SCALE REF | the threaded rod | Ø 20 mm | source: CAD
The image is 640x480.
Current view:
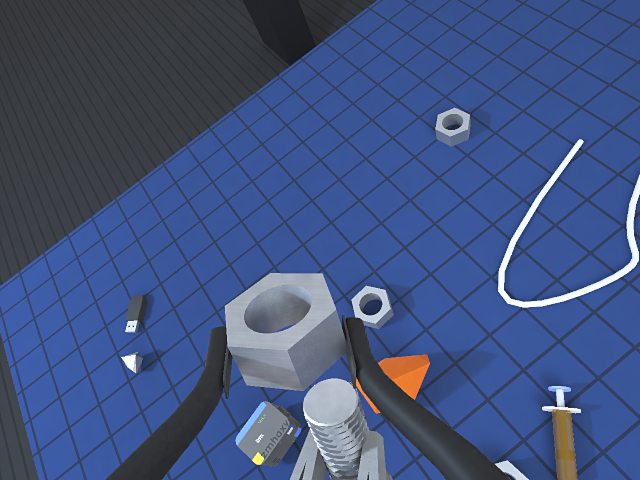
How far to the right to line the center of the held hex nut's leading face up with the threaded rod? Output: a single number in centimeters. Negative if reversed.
+0.51
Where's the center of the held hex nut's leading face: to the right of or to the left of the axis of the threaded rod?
left
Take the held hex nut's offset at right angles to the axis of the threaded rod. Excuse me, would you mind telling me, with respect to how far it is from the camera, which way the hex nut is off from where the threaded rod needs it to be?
Too far from the camera
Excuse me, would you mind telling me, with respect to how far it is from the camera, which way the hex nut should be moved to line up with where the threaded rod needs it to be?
Nearer the camera
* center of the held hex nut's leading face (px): (293, 347)
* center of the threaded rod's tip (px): (329, 400)
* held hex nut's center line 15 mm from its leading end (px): (279, 312)
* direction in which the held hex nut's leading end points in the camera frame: [0.24, 0.81, 0.53]
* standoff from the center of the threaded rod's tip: 2.45 cm
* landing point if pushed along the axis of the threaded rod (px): (312, 396)
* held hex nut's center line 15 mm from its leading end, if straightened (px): (279, 312)
